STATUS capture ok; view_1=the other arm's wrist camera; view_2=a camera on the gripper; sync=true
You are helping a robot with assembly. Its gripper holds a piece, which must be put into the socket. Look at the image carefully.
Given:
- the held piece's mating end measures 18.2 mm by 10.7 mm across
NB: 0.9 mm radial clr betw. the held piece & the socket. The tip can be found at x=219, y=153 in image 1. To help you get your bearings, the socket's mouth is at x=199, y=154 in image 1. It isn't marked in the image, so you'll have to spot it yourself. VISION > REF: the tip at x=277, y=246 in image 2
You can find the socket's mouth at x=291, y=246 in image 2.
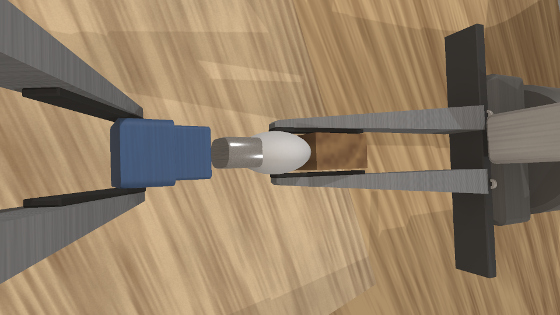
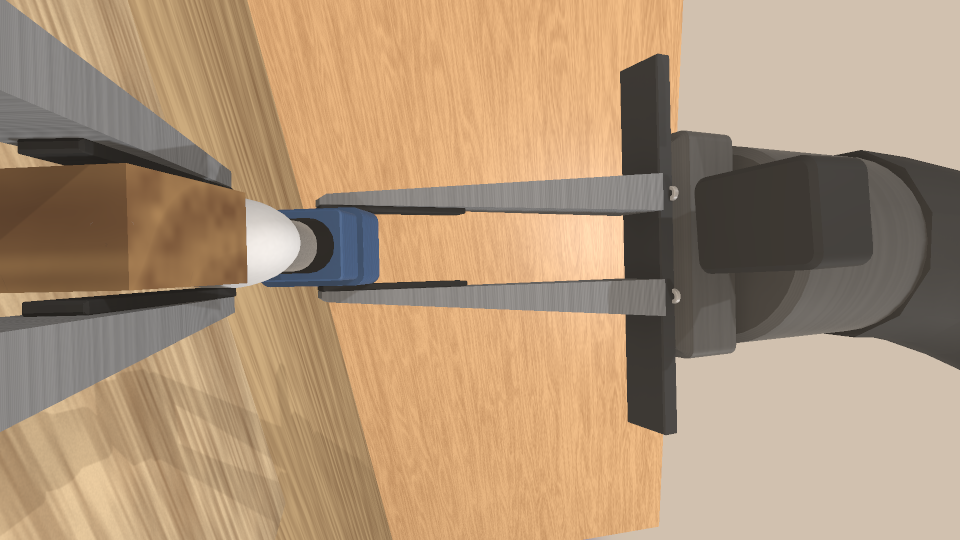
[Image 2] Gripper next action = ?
It's lined up and straight, so slide it straight in.
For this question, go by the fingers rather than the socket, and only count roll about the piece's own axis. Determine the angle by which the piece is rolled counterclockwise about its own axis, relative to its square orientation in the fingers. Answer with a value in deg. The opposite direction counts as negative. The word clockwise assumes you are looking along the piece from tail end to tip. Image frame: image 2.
0
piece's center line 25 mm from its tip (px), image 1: x=281, y=152
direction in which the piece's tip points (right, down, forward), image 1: [-0.85, 0.01, -0.52]
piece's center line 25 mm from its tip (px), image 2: x=212, y=242
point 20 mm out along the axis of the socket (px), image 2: x=247, y=242
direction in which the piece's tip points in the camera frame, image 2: [0.10, -0.01, 1.00]
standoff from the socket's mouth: 7.1 mm
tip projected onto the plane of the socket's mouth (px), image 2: x=291, y=247
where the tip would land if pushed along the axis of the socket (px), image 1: x=199, y=153
